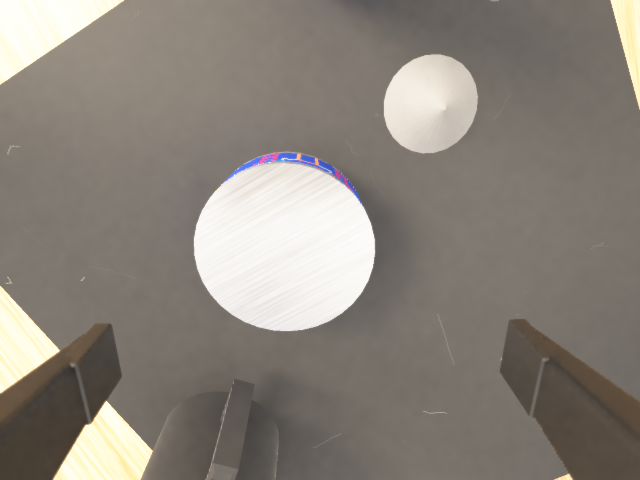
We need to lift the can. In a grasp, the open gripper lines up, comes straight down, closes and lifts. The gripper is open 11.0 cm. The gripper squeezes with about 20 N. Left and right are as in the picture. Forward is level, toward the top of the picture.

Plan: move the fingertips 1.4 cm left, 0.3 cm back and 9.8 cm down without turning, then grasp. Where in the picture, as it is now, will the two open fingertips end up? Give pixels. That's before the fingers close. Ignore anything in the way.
(174, 241) and (390, 239)

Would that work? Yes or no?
Yes

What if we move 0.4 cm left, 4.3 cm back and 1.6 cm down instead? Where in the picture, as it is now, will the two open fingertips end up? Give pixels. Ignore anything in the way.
(146, 426) and (454, 421)

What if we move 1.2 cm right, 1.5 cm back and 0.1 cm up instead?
(168, 394) and (537, 389)

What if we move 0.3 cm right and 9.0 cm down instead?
(204, 240) and (429, 239)

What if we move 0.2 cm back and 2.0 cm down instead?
(143, 321) and (475, 317)

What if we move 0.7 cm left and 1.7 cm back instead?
(104, 398) and (473, 393)

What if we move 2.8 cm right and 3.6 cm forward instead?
(206, 230) and (632, 228)

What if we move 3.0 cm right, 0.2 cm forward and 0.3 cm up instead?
(221, 351) and (614, 346)

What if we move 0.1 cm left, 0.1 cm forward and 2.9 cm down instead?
(150, 297) and (463, 294)
